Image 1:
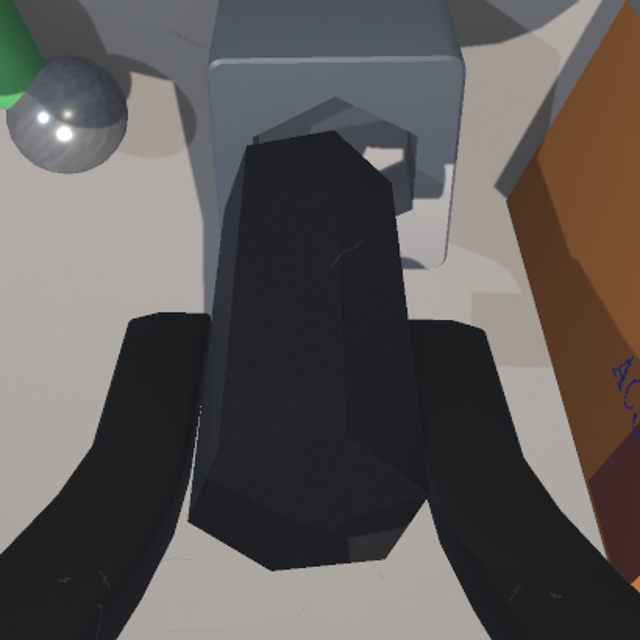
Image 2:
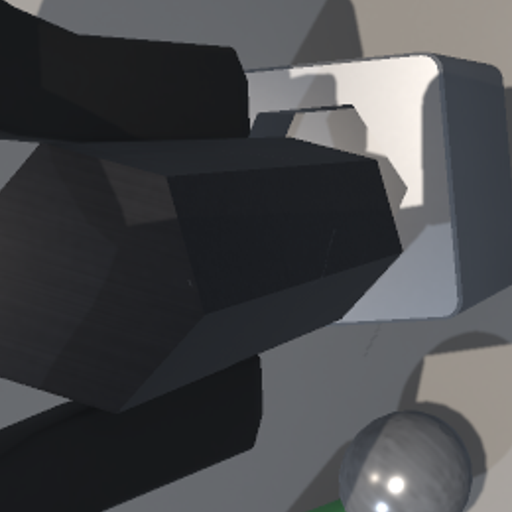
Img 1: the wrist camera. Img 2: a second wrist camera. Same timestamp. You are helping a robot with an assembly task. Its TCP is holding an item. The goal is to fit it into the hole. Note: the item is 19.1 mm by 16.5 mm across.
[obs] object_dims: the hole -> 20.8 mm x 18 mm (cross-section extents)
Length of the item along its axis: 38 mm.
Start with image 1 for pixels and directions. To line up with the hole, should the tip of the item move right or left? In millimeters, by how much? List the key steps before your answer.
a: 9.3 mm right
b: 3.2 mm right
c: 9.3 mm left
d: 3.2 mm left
Tip at (306, 197), hole at (334, 174)
Gap along the axis ≈ 2.5 mm
Pushed straight in, it lands at (306, 183)
Its miss has a component of 28.3 px left
Scale that way ≈ 8.85 px/mm
Offset = 28.3 / 8.85 = 3.2 mm
Answer: b
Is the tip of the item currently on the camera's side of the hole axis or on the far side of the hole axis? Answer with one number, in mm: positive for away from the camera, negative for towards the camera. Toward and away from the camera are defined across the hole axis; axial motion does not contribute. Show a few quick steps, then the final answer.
Image 1: tip at (306, 197), hole at (334, 174)
Image 2: tip at (315, 227), hole at (312, 195)
Let g be the gap along the axis, d the offset away from image 1's camera, and s the offset to the right in image 1
s ≈ -3.2 mm
In image 1 it looks 2.4 mm out along the axis: 0.61 g + 0.79 d + 0.02 s = 2.4
In image 2 it looks 0.1 mm out along the axis: 0.42 g - 0.91 d - 0.04 s = 0.1
Solving: g = 2.5 mm, d = 1.2 mm
Answer: +1.2
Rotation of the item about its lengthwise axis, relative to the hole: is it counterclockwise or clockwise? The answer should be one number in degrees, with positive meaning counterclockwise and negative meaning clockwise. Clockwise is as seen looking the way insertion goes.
-18
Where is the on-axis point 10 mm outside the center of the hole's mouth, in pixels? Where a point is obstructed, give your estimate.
(337, 233)
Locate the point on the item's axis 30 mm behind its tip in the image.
(306, 421)
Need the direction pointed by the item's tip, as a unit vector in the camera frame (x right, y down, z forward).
[0.02, -0.58, 0.81]
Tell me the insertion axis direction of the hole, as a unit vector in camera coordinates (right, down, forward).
[0.02, -0.58, 0.81]
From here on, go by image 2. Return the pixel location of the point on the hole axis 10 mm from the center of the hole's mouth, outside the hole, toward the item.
(266, 202)
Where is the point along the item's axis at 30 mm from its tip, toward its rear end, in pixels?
(145, 263)
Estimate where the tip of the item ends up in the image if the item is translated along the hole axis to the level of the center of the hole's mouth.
(325, 225)
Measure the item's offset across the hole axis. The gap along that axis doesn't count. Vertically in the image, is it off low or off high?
Low
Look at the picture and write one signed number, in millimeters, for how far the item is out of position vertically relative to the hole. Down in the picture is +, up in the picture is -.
+3.3 mm
